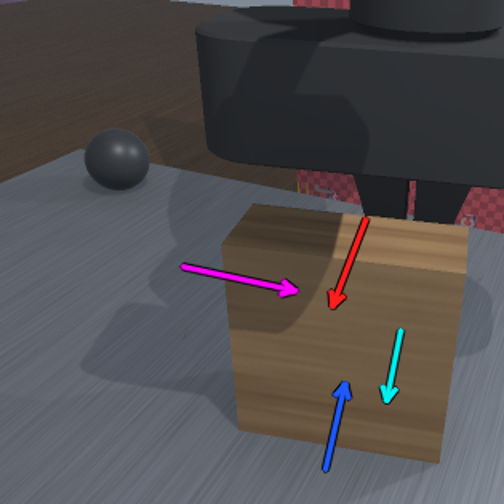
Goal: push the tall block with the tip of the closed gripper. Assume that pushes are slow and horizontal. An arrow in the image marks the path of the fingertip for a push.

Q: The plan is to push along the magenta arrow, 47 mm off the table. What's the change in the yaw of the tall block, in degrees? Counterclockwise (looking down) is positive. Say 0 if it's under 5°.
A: 0
